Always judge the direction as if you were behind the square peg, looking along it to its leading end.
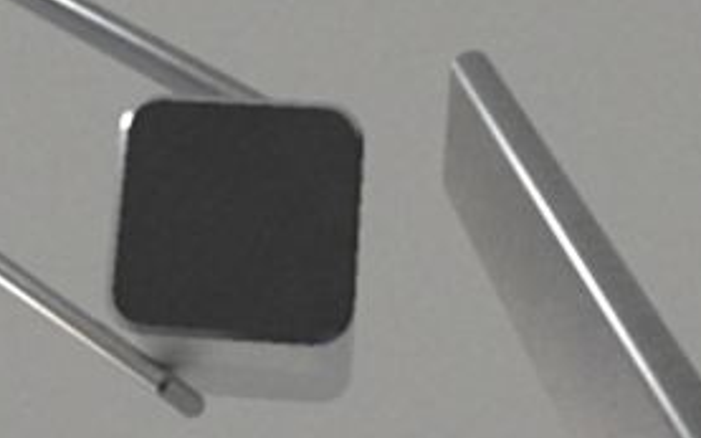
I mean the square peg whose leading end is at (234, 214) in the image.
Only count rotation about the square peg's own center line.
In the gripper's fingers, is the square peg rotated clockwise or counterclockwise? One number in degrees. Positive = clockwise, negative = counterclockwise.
31.0
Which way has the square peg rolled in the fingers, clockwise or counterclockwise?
clockwise
